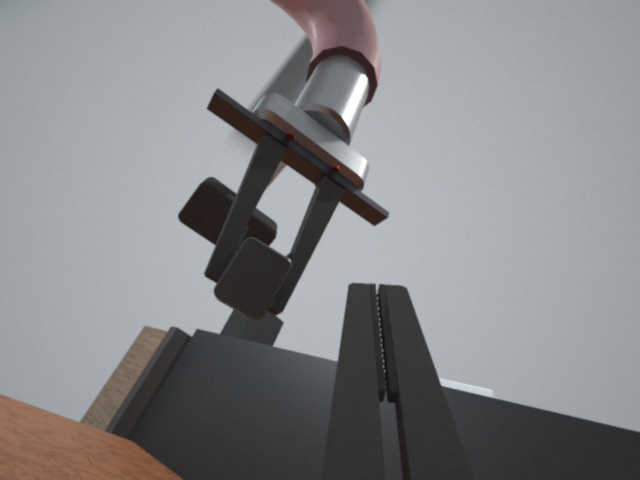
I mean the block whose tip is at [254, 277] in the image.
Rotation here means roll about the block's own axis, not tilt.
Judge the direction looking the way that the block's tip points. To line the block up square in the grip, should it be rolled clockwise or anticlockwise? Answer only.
clockwise
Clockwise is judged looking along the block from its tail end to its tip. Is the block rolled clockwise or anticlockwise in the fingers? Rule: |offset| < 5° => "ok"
ok
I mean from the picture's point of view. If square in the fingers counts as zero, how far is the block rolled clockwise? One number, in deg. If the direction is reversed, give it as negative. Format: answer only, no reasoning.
2
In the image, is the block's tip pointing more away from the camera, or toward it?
toward
